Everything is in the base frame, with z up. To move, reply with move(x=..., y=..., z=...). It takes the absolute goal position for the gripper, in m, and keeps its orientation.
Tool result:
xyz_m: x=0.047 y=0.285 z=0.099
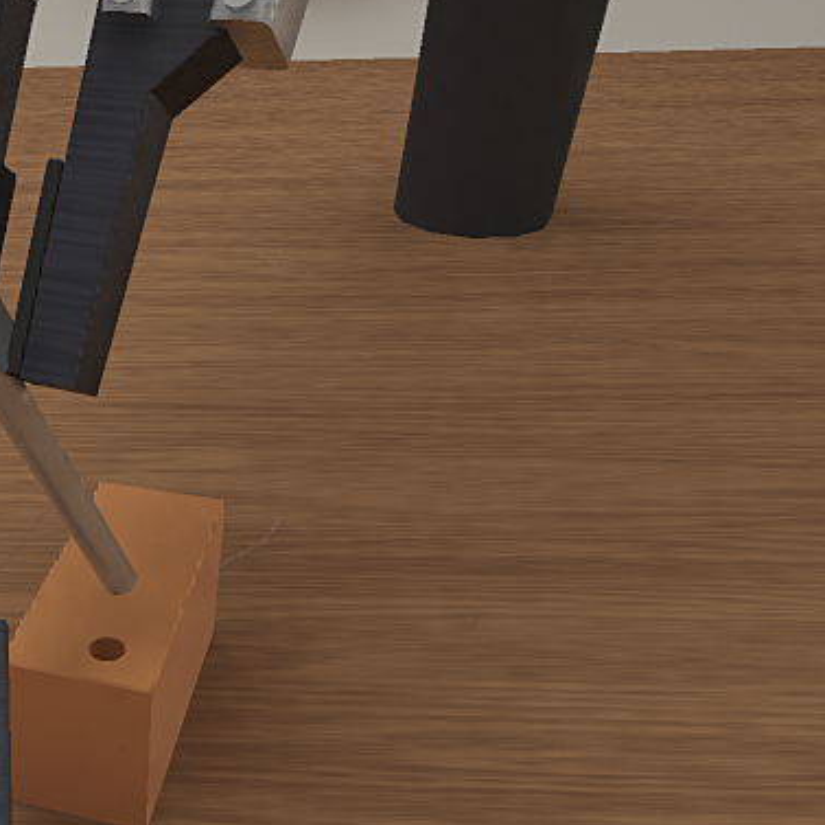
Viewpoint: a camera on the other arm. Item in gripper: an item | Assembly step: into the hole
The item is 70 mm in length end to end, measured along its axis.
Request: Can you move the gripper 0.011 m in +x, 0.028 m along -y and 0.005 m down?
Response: move(x=0.058, y=0.257, z=0.094)
